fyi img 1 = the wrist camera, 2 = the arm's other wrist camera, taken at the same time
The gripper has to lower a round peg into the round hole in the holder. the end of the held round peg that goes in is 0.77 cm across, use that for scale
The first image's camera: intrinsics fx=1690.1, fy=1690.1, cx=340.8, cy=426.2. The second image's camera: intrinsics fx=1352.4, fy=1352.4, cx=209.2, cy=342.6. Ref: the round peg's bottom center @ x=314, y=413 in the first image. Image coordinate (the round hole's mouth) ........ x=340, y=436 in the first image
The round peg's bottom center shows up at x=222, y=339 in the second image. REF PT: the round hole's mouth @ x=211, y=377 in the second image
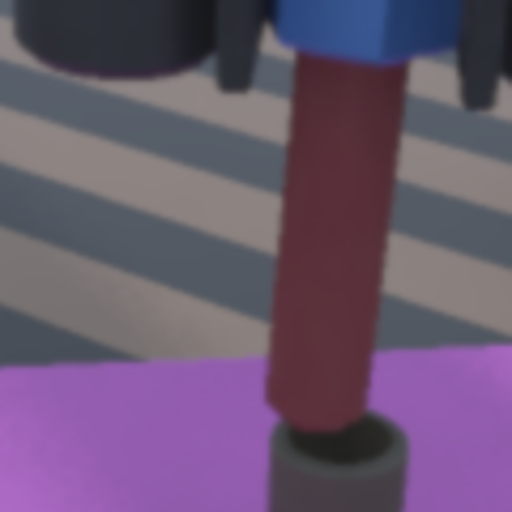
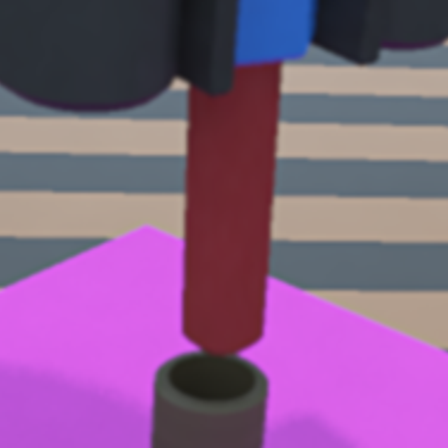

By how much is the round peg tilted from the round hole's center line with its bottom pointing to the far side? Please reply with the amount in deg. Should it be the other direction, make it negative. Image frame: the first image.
-1
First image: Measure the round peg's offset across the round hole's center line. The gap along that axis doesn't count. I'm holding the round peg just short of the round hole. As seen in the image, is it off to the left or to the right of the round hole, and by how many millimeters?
To the left, 2.1 mm
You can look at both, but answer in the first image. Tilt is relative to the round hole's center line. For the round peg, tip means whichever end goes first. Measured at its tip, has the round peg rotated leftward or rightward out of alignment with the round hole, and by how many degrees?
Leftward, 2°
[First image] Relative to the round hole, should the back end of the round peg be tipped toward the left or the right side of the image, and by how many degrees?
Toward the left side, 2 degrees
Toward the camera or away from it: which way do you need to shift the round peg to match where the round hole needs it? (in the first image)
Away
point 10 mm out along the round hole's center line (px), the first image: x=349, y=318
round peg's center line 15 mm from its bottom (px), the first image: x=334, y=227
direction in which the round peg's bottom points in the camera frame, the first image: [-0.10, 0.86, 0.50]
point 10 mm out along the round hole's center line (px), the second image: x=219, y=281
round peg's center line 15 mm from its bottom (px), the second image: x=229, y=192
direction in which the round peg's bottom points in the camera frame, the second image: [-0.04, 0.84, 0.54]
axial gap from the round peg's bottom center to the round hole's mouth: 2.7 mm
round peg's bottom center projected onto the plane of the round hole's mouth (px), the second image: x=220, y=364
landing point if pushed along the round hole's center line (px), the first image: x=312, y=443
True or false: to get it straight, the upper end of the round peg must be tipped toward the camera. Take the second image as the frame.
False
